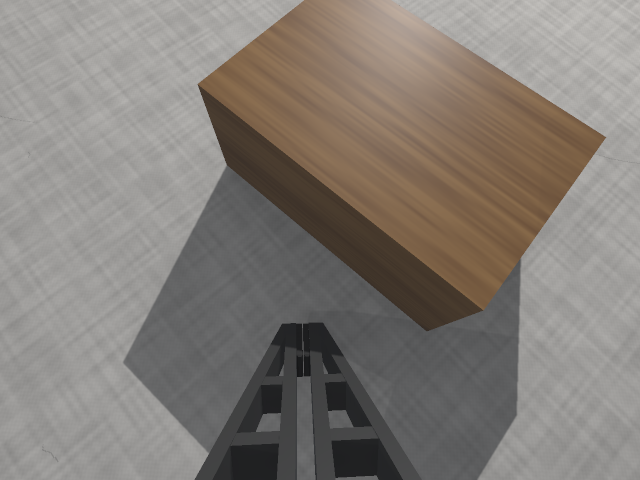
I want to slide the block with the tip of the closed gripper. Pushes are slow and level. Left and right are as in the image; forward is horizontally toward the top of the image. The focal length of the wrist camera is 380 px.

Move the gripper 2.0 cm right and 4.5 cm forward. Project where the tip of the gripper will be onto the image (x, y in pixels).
[364, 194]

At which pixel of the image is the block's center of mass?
[385, 153]

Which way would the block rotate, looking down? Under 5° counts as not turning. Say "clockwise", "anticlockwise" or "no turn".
no turn

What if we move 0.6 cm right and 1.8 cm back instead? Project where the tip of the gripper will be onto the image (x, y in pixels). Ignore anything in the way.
[323, 398]
